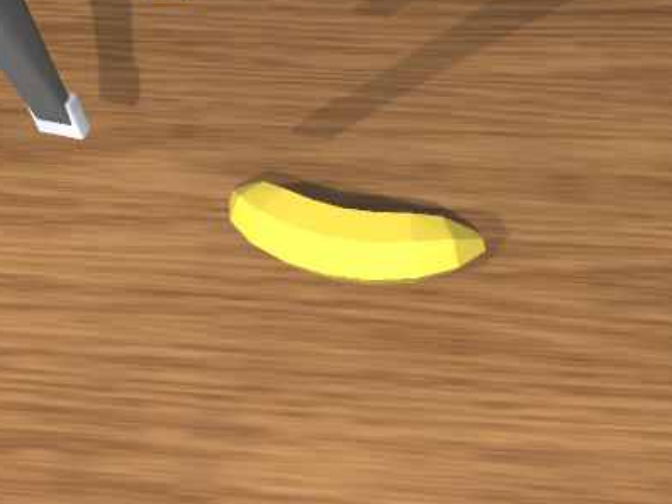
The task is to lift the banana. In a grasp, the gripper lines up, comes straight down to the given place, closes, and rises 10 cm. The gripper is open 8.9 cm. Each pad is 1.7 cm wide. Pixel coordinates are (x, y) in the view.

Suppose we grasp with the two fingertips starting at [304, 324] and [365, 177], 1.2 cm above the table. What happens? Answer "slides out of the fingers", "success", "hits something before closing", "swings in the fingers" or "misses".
success
